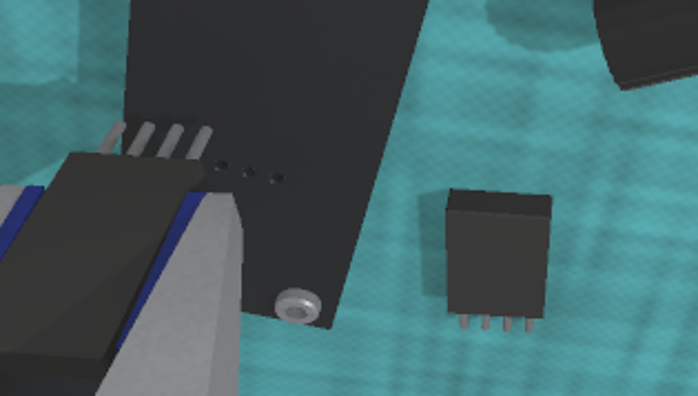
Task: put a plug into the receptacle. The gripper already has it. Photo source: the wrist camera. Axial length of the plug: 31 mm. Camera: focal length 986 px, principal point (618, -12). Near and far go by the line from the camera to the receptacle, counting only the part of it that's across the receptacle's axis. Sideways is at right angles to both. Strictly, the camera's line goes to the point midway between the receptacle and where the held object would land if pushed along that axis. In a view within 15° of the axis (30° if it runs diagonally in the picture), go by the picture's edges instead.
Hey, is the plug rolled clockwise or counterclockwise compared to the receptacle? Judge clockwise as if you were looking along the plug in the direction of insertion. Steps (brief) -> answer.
Across its tip, its midline runs from (115, 123) to (211, 130)
Matched to the receptacle, that would run from (113, 113) to (213, 139)
So it's rolled about 17° counterclockwise
Answer: counterclockwise

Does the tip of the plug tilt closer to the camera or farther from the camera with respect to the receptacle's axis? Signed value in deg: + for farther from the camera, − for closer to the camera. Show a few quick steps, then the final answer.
If it were straight, the plug would be seen about 51° from end-on
It's seen about 54° from end-on
Its tail end leans 54 - 51 = 3° farther from the camera, so its tip points closer to the camera
Answer: -3

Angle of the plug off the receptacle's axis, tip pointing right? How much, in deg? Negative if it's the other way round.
1

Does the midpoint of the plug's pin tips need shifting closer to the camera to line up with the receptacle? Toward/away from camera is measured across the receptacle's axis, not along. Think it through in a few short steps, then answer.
Tip at (163, 126), receptacle at (235, 169)
Gap along the axis ≈ 2.2 mm
Pushed straight in, it lands at (170, 113)
Its miss has a component of 30.0 px closer to the camera
Scale that way ≈ 5.3 px/mm
Offset = 30.0 / 5.3 = 5.7 mm
Answer: no
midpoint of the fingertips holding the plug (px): (123, 201)
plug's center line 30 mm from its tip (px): (36, 357)
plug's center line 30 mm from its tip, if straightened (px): (45, 350)
